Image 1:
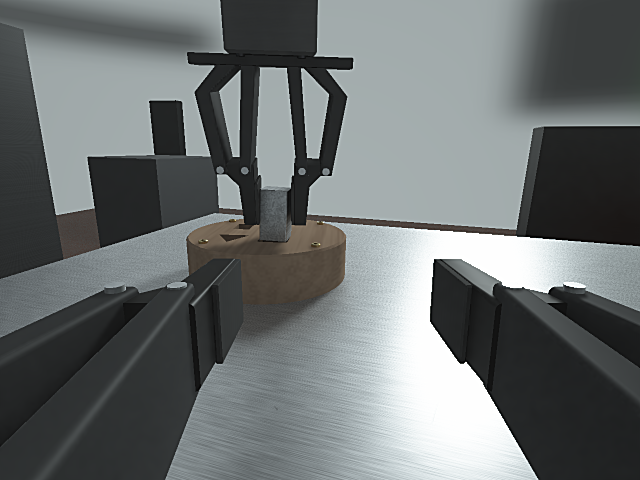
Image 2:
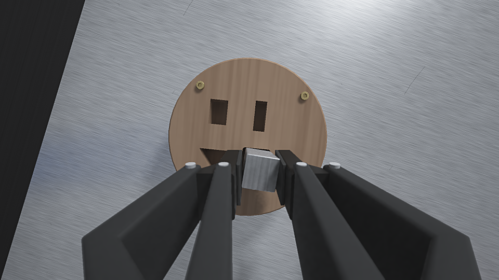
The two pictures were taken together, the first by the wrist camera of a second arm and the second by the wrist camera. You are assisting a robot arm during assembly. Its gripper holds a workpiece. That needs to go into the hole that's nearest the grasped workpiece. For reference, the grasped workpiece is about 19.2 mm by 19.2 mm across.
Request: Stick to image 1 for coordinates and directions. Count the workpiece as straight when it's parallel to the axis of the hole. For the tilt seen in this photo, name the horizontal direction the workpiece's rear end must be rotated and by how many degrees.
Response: Left, 2°
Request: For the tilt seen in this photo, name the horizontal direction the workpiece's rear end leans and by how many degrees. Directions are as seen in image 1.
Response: Right, 2°
